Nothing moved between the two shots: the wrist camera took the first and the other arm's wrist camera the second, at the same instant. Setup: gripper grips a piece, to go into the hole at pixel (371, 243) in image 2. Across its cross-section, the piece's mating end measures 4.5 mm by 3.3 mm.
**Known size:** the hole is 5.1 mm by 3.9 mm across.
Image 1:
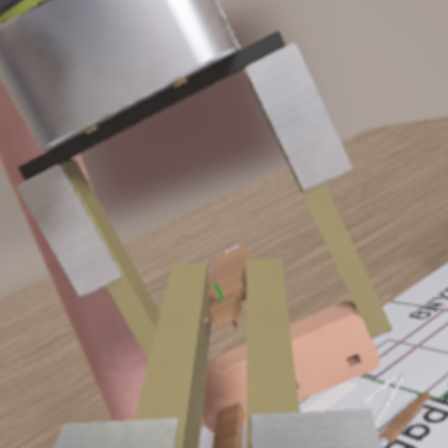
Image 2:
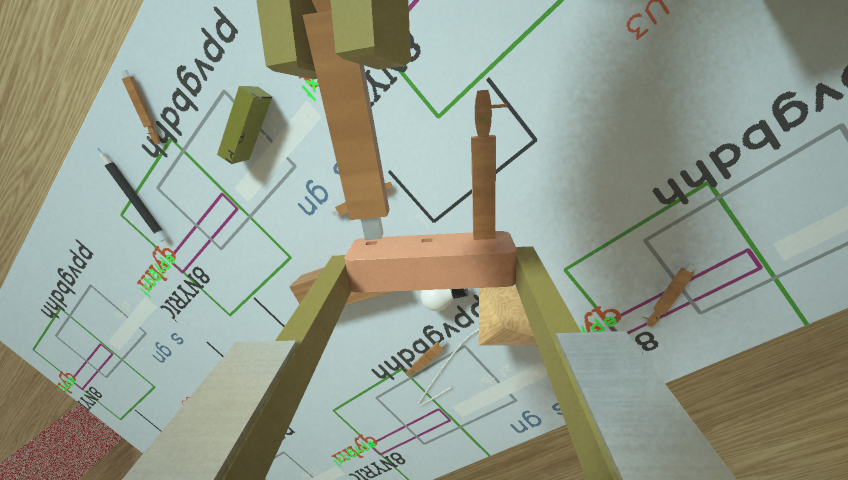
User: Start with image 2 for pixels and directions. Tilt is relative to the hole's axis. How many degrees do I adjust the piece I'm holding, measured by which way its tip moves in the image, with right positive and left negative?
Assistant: -3°

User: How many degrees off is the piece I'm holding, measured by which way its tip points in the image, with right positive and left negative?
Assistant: 3°

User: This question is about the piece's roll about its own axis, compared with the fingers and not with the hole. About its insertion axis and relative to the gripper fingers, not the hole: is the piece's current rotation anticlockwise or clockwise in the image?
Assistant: anticlockwise

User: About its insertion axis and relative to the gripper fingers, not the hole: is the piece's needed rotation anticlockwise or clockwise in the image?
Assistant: clockwise

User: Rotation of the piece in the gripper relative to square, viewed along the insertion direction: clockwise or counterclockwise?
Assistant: Counterclockwise

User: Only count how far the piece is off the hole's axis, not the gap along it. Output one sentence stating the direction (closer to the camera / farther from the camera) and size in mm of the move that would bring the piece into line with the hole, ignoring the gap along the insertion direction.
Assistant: Move it 66.1 mm farther from the camera.

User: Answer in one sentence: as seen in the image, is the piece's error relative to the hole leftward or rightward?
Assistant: Its error is rightward.
